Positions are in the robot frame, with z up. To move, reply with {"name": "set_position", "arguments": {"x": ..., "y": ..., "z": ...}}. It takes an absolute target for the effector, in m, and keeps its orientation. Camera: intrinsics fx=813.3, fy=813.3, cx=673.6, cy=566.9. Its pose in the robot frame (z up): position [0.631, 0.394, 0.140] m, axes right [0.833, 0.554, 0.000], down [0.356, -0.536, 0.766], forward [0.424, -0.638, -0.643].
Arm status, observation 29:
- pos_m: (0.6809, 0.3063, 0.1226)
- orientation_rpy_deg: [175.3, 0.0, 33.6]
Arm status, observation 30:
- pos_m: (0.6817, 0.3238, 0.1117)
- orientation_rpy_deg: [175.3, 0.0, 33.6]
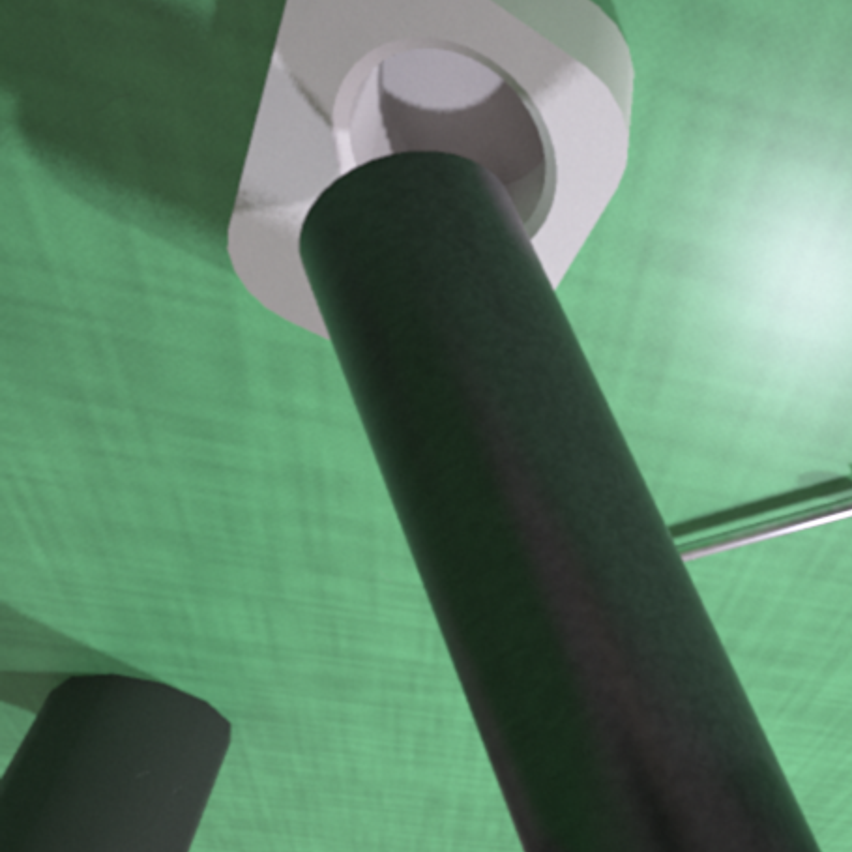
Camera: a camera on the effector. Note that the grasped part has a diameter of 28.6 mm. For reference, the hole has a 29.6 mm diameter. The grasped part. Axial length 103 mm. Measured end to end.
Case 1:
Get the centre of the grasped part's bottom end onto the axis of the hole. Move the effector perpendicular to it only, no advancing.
{"name": "set_position", "arguments": {"x": 0.6821, "y": 0.3237, "z": 0.1117}}

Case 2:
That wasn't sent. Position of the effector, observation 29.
(0.6809, 0.3063, 0.1226)

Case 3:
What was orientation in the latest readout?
[175.3, 0.0, 33.6]
